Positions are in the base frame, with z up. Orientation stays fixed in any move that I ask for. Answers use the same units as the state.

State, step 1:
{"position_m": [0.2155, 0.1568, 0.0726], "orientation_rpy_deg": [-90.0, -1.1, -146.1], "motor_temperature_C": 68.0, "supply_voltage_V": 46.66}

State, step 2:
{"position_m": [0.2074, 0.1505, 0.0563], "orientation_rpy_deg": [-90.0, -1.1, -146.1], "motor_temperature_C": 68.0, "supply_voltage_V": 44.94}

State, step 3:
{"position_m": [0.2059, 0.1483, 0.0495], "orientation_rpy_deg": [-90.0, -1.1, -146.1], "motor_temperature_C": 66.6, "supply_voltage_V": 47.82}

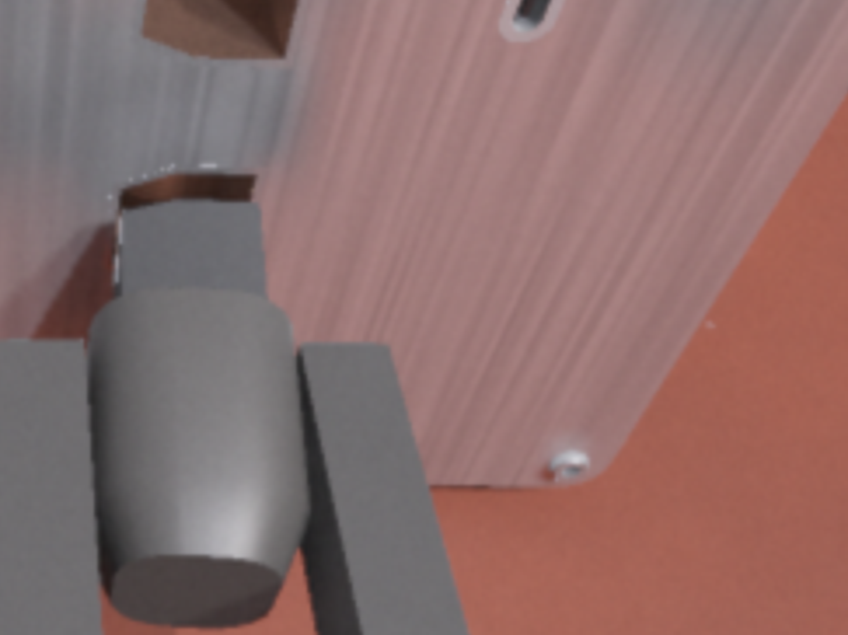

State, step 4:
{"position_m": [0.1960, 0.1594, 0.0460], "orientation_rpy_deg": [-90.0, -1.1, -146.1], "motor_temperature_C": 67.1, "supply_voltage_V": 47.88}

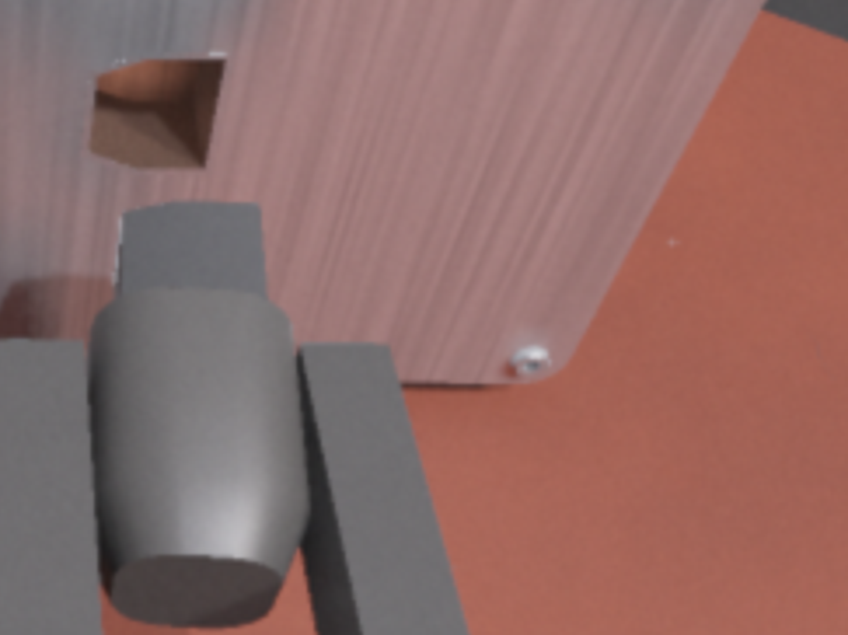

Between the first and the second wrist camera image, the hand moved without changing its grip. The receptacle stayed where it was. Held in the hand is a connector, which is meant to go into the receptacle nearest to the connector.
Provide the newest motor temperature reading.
67.1 C

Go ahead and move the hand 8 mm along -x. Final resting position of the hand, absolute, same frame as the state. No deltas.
[0.1880, 0.1594, 0.0460]

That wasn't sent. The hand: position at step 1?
[0.2155, 0.1568, 0.0726]
